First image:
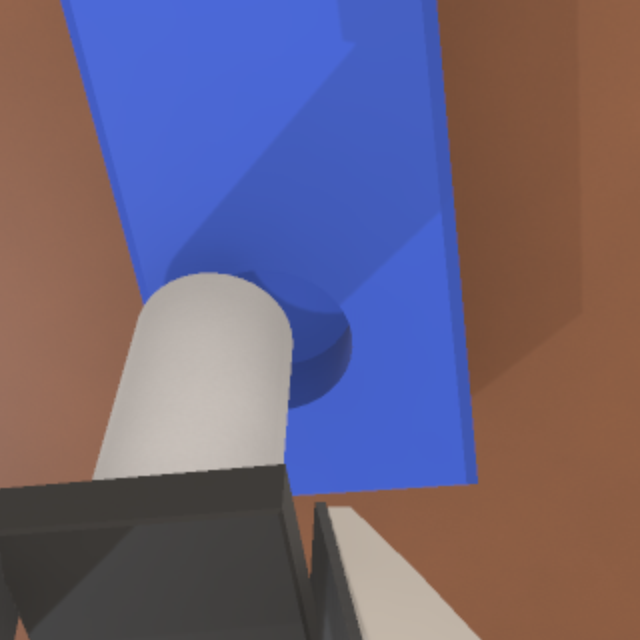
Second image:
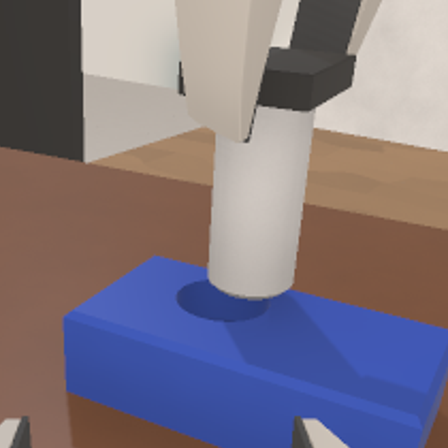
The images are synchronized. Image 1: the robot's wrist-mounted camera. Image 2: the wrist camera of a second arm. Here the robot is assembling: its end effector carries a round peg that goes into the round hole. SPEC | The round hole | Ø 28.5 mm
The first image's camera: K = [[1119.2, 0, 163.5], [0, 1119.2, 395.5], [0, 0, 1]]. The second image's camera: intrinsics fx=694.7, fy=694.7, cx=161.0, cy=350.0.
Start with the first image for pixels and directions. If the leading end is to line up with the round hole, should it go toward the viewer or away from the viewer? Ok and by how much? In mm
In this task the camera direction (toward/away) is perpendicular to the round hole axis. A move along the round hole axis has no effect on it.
Away, 2.4 mm
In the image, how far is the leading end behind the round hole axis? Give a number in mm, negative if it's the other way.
-2.4
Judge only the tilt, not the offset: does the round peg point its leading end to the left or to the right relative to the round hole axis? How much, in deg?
Left, 1 deg
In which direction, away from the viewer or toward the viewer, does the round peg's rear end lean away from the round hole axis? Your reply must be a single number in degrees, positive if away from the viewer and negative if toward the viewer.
0
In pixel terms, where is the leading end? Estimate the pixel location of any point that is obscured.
(214, 334)
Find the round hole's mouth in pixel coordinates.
(267, 343)
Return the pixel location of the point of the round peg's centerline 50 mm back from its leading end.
(176, 546)
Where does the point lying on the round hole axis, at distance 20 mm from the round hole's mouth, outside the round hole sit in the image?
(256, 415)
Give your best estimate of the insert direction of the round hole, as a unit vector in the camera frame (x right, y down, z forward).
[0.16, -0.59, 0.79]
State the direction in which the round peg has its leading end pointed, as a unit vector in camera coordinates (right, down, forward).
[0.14, -0.59, 0.79]
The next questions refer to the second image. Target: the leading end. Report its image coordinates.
(249, 283)
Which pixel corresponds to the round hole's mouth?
(222, 299)
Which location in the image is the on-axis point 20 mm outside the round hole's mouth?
(228, 237)
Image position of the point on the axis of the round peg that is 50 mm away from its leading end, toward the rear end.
(265, 114)
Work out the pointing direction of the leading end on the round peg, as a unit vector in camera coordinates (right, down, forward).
[-0.02, 0.85, 0.53]
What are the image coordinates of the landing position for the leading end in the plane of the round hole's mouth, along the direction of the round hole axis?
(248, 294)
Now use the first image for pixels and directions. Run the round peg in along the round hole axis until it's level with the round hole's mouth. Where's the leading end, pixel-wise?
(217, 322)
